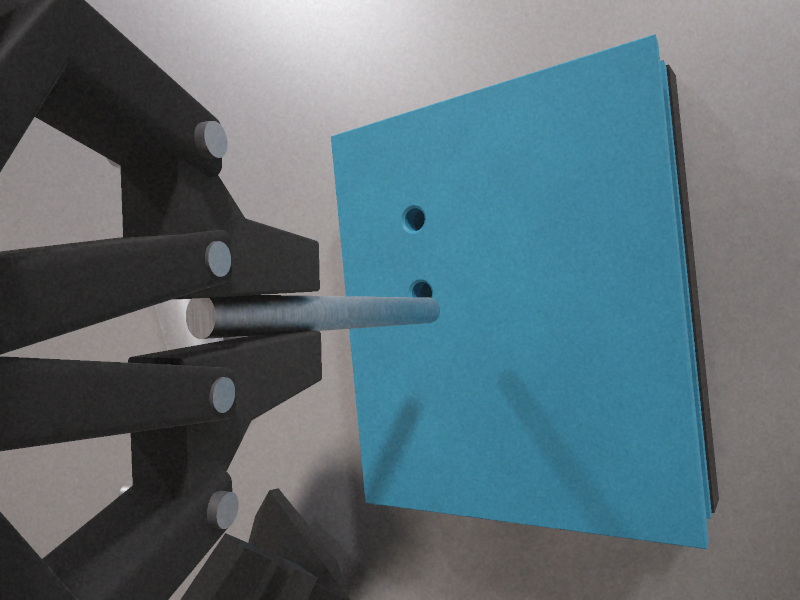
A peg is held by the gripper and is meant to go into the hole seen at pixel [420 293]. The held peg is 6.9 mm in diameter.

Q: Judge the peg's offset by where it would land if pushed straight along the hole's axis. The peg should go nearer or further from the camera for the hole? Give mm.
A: Further, 12.5 mm.
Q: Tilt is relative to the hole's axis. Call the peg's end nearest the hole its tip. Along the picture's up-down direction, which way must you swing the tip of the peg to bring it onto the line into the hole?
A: Upward
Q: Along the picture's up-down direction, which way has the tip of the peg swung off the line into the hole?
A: Downward
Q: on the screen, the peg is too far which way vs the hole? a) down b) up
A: a
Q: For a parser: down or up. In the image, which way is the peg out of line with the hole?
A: down
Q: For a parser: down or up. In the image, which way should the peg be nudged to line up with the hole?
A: up
